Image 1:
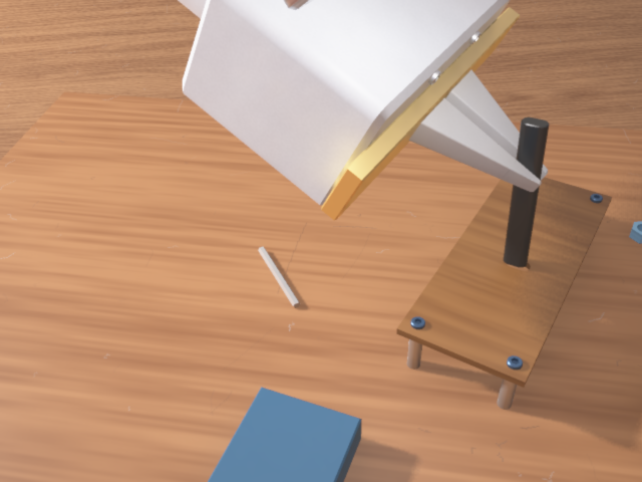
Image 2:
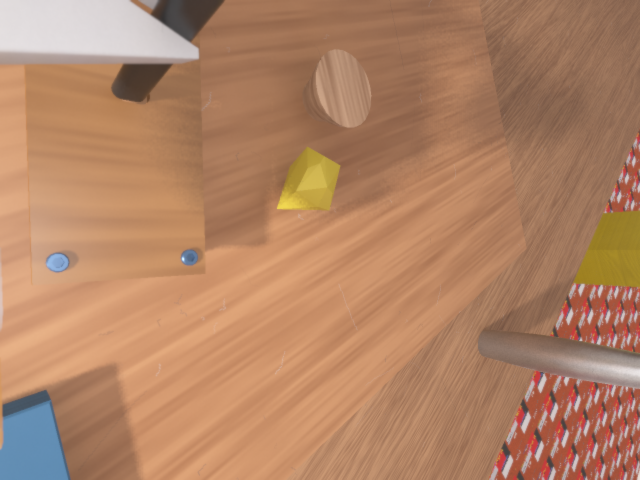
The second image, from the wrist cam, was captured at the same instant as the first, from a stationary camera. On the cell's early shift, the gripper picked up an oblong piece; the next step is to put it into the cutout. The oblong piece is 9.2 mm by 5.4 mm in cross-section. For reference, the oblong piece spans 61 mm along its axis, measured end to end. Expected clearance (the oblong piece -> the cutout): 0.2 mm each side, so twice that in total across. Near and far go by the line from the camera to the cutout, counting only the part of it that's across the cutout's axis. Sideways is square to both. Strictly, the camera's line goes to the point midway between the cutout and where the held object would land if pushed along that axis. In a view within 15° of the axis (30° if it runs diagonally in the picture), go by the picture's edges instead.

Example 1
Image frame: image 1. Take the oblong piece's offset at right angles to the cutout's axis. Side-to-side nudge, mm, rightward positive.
1 mm

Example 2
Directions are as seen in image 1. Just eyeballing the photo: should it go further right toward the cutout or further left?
It should go further right.

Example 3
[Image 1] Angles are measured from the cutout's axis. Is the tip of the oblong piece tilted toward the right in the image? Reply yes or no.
yes

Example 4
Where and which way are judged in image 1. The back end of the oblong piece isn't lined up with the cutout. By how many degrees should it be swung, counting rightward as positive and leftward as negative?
+3°

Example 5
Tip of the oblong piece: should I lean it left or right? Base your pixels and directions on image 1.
Left.
